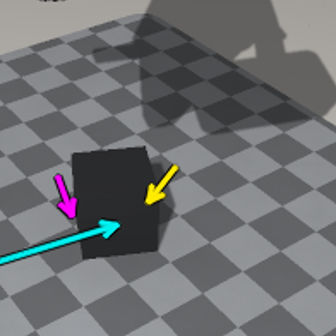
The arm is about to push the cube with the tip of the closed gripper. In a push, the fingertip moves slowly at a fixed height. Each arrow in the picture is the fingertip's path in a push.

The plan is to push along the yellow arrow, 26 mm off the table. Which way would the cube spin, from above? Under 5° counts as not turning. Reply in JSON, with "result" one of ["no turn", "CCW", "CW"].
{"result": "CW"}
